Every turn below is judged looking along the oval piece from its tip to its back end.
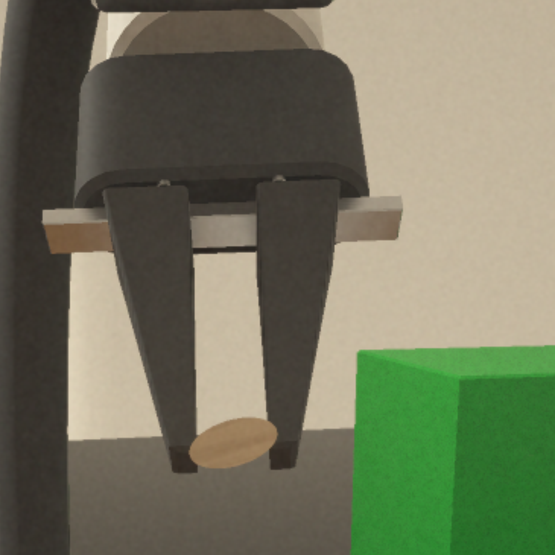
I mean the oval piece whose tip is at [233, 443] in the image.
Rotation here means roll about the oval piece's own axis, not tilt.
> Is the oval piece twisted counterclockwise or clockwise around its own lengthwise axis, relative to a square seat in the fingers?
Counterclockwise
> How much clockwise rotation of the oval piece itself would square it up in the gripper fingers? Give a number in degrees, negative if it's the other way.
14.0
